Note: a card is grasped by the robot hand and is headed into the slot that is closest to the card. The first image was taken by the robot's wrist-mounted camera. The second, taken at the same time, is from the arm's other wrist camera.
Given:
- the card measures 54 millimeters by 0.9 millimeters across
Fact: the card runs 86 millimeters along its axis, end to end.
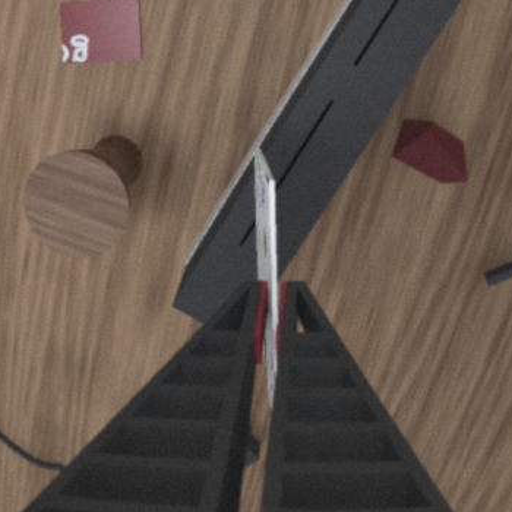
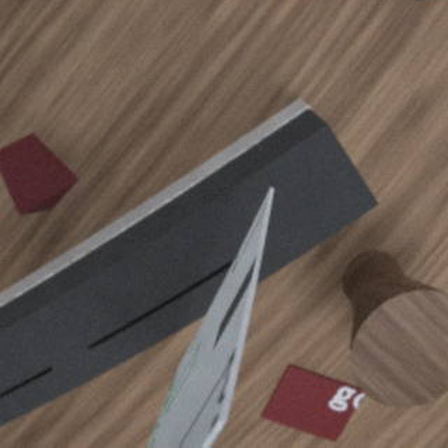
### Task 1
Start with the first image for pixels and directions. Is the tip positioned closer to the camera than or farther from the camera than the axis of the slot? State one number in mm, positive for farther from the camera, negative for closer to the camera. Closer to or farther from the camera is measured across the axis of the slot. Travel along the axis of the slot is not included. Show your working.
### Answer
The first image: tip at (258, 234), slot at (285, 174)
The second image: tip at (223, 285), slot at (172, 299)
Let g be the gap along the axis, d the offset away from the first image's camera, and s the offset to the right in the first image
s ≈ -6.5 mm
In the first image it looks 17.9 mm out along the axis: 0.26 g + 0.97 d + 0.05 s = 17.9
In the second image it looks -5.2 mm out along the axis: 0.37 g - 0.87 d - 0.32 s = -5.2
Solving: g = 15.0 mm, d = 14.8 mm
Answer: 14.8
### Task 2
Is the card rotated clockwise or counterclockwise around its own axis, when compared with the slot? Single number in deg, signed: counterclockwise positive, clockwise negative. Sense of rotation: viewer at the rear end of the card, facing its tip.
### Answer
32
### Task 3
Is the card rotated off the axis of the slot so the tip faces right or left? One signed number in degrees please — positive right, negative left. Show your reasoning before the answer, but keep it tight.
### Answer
Tip at (258, 234)
50 mm back along its center line: (266, 278)
If it were straight, that would be at (249, 307)
The difference has a component of 14.8 px right
At about 4.38 px/mm, that's 14.8 / 4.38 = 3.4 mm
Its rear end leans asin(3.4 / 50) = 4° that way, so its tip points left
Answer: -4
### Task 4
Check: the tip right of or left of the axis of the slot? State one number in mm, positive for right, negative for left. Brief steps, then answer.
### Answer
Tip at (258, 234), slot at (285, 174)
Gap along the axis ≈ 15.3 mm
Pushed straight in, it lands at (260, 218)
Its miss has a component of 21.0 px left
Scale that way ≈ 3.23 px/mm
Offset = 21.0 / 3.23 = 6.5 mm
Answer: -6.5
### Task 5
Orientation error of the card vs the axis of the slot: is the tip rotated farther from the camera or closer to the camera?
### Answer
Farther
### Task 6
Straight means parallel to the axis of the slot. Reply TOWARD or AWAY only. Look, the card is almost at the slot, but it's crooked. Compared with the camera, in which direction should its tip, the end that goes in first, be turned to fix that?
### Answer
TOWARD
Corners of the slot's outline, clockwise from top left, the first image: (328, 102), (332, 104), (243, 243), (240, 241)
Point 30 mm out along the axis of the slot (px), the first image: (284, 203)
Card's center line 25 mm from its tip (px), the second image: (207, 338)
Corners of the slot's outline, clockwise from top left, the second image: (90, 344), (255, 245), (258, 248), (92, 348)
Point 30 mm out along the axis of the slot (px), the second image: (163, 348)
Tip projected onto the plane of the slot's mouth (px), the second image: (223, 265)
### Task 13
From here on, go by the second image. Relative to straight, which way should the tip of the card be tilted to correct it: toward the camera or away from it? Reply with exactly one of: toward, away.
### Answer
away
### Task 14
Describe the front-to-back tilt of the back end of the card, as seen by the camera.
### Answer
Leaning away from the camera
